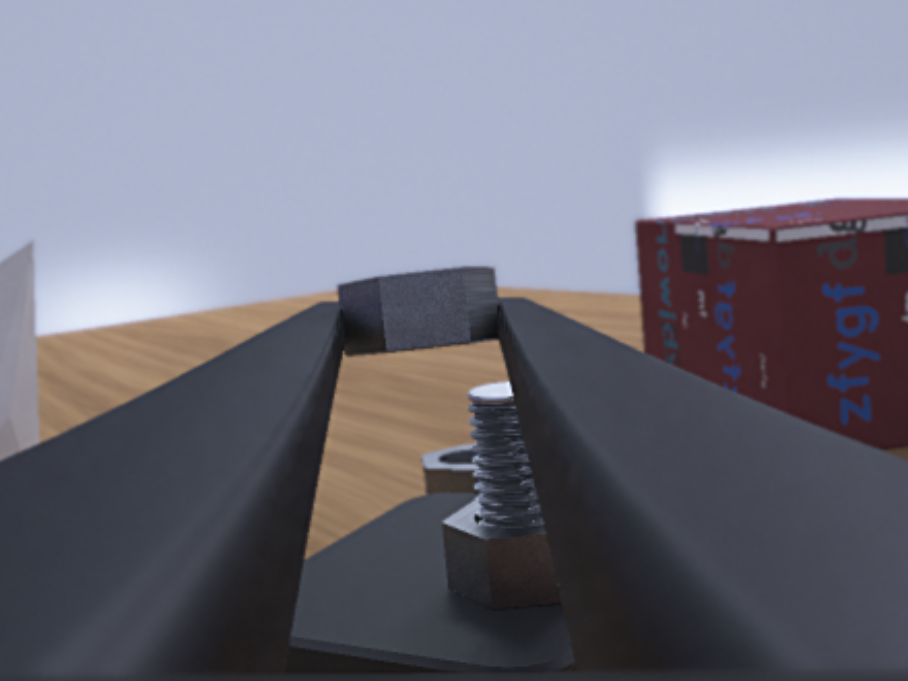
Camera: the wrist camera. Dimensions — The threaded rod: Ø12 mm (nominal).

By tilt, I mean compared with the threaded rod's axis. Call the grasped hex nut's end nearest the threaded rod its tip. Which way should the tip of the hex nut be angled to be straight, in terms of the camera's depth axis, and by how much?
Away from the camera, 8°
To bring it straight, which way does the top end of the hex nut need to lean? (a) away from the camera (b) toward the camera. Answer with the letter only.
b
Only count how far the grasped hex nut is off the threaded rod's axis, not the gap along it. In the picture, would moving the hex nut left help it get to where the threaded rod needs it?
No
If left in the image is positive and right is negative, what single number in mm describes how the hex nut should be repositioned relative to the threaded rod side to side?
-11 mm
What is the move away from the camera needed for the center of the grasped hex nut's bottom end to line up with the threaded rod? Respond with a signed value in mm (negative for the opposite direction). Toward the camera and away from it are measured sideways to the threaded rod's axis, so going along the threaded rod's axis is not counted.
3
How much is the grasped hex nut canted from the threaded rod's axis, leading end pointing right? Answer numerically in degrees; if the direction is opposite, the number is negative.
1
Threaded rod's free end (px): (507, 389)
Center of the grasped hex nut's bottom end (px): (424, 348)
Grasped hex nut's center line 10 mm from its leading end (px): (415, 277)
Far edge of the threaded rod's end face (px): (505, 381)
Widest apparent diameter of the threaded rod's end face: 82 px
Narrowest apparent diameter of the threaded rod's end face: 15 px
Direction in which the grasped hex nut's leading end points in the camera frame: [0.11, 0.99, -0.01]
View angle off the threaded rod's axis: 79°
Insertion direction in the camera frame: [0.10, 0.99, 0.13]
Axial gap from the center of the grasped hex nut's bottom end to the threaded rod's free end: 7 mm
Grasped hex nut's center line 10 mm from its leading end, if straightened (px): (417, 277)
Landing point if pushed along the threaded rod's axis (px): (429, 399)
